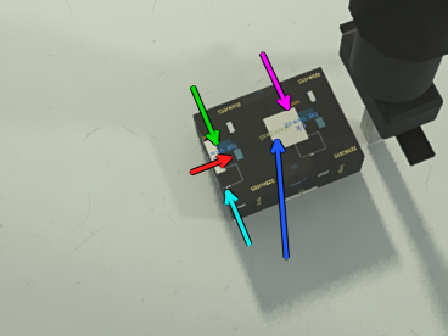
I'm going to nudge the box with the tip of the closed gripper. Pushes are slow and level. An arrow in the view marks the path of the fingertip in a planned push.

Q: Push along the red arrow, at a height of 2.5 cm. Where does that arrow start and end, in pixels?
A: From [191, 172] to [229, 157]

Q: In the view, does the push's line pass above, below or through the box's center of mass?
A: Through it

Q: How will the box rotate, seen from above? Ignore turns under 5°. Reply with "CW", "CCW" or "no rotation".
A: no rotation
